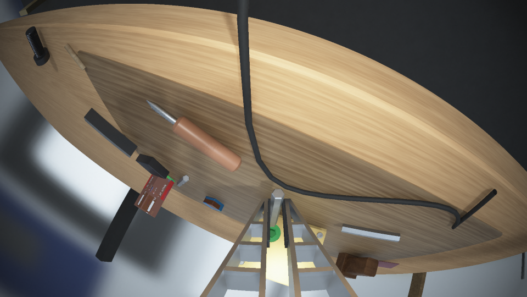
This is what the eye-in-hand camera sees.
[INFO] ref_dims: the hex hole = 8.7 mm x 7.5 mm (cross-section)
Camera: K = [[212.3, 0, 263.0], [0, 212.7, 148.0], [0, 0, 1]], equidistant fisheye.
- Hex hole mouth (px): (271, 232)
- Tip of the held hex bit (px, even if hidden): (271, 223)
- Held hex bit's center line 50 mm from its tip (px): (277, 196)
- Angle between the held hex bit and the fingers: 60.4°
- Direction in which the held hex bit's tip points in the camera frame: [-0.04, 0.64, 0.77]
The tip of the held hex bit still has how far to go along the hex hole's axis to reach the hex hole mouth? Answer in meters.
Unclear from nearly end-on: probably 0.0180 to 0.0400 m. A side view would settle it.
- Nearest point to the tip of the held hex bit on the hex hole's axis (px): (270, 226)
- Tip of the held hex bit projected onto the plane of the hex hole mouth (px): (272, 229)
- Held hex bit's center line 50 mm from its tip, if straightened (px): (269, 204)
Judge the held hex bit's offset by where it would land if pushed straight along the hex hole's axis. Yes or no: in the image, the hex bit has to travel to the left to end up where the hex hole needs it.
Yes
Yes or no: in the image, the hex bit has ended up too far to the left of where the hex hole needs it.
No
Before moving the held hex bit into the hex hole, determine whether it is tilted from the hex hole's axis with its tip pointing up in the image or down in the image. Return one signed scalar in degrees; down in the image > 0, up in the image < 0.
+6.0
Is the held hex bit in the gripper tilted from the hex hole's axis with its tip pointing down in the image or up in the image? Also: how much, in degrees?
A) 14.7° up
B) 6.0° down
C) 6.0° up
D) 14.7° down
B
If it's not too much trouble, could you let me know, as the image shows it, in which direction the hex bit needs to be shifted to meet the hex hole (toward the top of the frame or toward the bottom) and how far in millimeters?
Toward the bottom of the frame, 2.5 mm
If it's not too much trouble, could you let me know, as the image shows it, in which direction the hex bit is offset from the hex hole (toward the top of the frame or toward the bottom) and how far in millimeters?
Toward the top of the frame, 2.5 mm
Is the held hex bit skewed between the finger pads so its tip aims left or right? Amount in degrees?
Left, 2.8°
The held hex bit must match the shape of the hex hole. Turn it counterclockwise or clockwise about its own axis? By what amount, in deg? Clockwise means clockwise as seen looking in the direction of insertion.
Unclear from this view: somewhere between 35.0° clockwise and 6.0° clockwise. I'd look again from closer, or from another side.
